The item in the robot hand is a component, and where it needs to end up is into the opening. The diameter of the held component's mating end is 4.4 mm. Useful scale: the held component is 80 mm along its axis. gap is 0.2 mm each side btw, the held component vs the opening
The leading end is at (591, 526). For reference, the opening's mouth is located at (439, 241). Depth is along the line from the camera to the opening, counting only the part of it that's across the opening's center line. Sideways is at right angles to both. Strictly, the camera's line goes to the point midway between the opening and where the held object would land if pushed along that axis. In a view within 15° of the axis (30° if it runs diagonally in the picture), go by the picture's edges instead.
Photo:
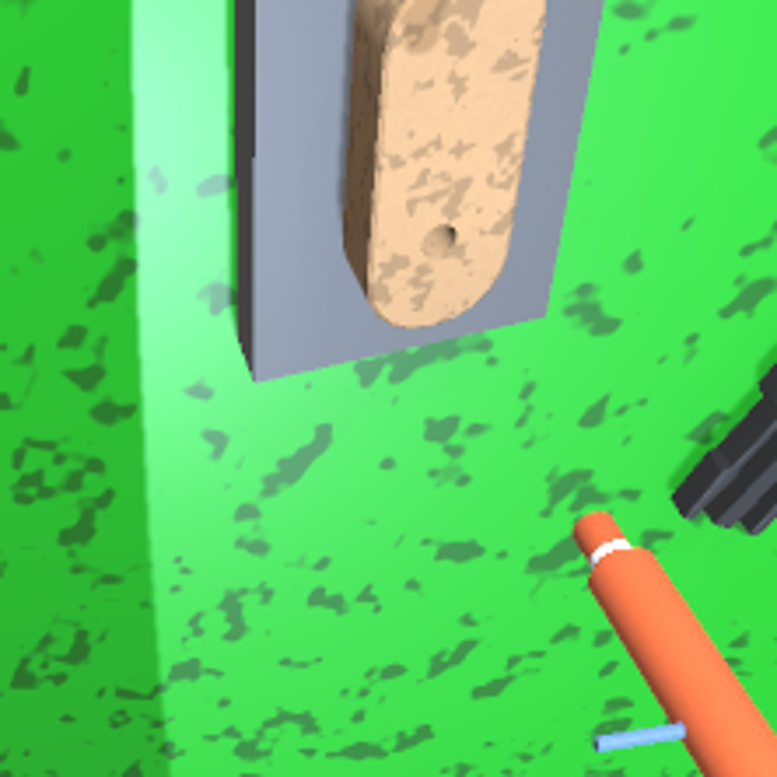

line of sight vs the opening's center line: 35°
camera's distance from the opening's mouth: 23.5 cm
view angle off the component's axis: 44°
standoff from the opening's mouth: 6.45 cm
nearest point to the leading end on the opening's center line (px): (601, 513)
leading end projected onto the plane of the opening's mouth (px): (432, 253)
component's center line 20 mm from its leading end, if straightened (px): (659, 642)

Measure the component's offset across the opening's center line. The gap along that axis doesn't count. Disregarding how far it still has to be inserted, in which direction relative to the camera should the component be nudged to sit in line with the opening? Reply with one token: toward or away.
toward

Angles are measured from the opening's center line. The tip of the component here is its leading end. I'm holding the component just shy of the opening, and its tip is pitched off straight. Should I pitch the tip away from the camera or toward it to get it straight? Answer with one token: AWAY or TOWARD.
TOWARD
